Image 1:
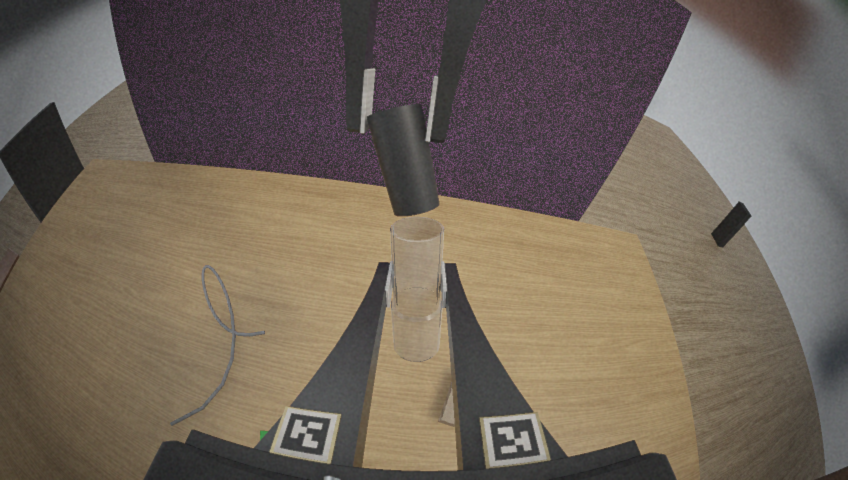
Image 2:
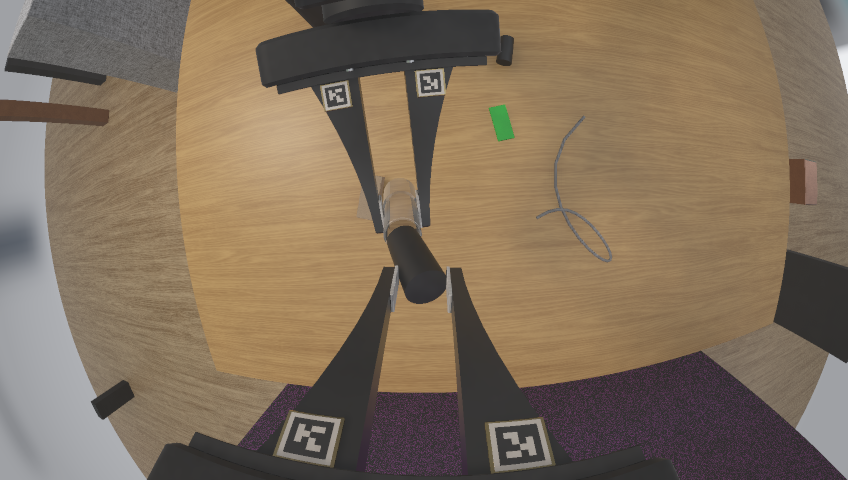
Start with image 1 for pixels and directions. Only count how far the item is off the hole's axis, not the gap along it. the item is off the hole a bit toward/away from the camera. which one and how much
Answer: toward, 3 mm
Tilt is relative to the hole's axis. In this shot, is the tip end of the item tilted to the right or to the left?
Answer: It's tilted to the right.
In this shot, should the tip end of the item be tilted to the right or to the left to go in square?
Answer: It should be tilted to the left.
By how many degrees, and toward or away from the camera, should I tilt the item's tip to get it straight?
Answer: 9.6 degrees, away from the camera.
